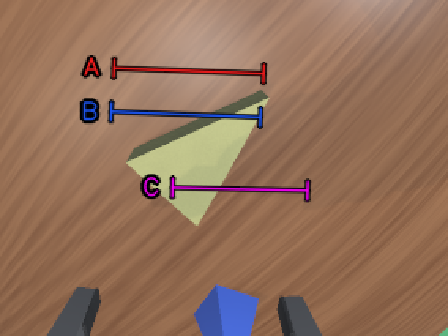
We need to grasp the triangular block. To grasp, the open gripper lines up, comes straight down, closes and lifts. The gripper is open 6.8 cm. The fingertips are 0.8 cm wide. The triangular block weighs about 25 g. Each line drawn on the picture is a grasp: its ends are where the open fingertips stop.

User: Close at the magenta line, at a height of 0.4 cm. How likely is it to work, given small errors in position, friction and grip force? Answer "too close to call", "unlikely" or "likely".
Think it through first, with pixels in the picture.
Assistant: Open fingertips: (172, 187) and (307, 190)
Way in: a finger hits the triangular block at (169, 194).
Answer: unlikely
